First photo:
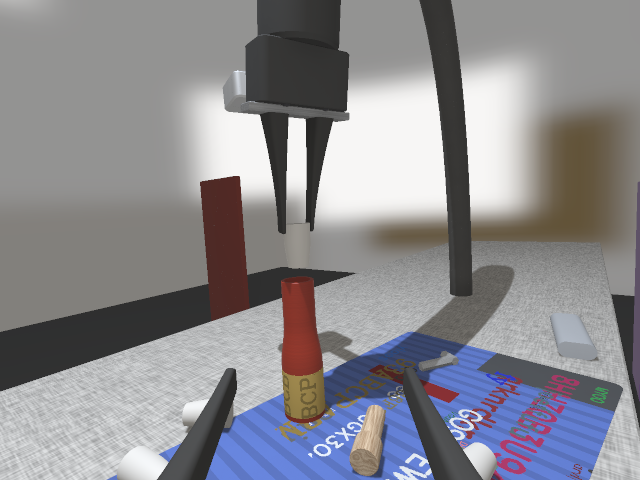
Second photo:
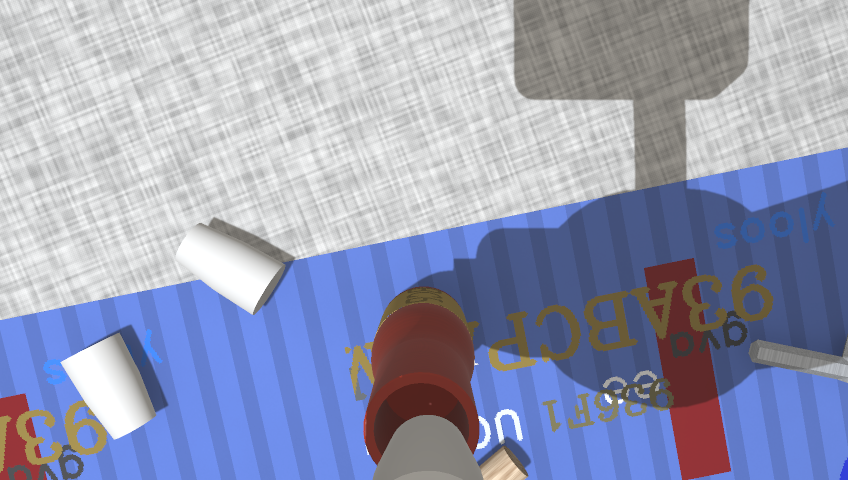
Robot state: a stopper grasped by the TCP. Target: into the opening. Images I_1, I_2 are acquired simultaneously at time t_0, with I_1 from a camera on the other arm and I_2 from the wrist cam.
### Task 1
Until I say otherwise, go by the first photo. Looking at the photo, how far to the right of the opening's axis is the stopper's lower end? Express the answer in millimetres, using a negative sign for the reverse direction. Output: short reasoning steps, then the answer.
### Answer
Tip at x=298, y=266, opening at x=297, y=279
Gap along the axis ≈ 11.4 mm
Pushed straight in, it lands at x=299, y=279
Its miss has a component of 2.2 px to the right
Scale that way ≈ 1.17 px/mm
Offset = 2.2 / 1.17 = 1.9 mm
=> 1.9
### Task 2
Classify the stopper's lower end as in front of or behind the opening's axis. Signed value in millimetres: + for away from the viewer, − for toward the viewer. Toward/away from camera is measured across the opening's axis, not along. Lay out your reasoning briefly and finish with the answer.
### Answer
The first photo: tip at x=298, y=266, opening at x=297, y=279
The second photo: tip at x=427, y=453, opening at x=421, y=429
Let g be the gap along the axis, d the offset away from the first photo's camera, and s the offset to the right in the first photo
s ≈ 1.9 mm
In the first photo it looks 11.1 mm out along the axis: 0.98 g + 0.2 d = 11.1
In the second photo it looks 5.0 mm out along the axis: 0.34 g - 0.85 d + 0.4 s = 5.0
Solving: g = 11.4 mm, d = -0.4 mm
=> -0.4
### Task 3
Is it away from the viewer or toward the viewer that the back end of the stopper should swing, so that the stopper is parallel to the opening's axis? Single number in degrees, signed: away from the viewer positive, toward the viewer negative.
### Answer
0
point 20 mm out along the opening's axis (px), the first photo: x=295, y=256
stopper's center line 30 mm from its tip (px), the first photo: x=296, y=231
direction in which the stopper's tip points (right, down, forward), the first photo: [0.05, 0.99, 0.09]
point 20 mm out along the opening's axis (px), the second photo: x=420, y=463
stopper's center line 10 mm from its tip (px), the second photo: x=427, y=471
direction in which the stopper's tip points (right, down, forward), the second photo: [0.00, -0.08, 1.00]
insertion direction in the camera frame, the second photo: [0.00, -0.08, 1.00]
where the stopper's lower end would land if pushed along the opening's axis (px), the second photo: x=427, y=434
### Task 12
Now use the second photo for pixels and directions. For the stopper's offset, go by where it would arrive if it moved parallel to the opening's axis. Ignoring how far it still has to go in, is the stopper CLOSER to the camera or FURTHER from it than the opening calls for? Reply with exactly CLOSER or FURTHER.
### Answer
FURTHER
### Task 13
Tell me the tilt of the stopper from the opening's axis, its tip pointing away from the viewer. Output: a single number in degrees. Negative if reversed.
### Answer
0
